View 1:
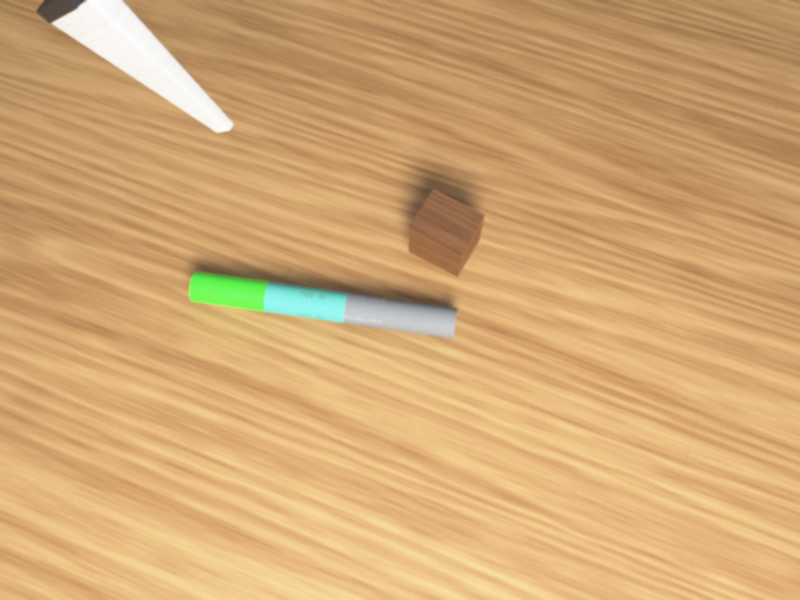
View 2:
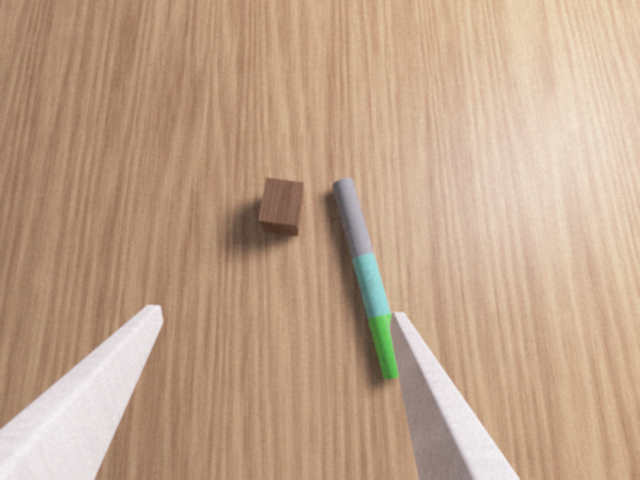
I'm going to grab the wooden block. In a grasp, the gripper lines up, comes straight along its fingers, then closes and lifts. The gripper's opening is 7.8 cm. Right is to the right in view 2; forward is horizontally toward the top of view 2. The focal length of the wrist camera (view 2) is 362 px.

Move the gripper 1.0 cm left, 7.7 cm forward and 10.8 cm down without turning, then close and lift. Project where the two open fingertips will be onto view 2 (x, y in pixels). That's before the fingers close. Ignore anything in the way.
[219, 204] and [334, 208]

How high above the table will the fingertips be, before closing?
2.5 cm

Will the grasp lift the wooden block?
Yes
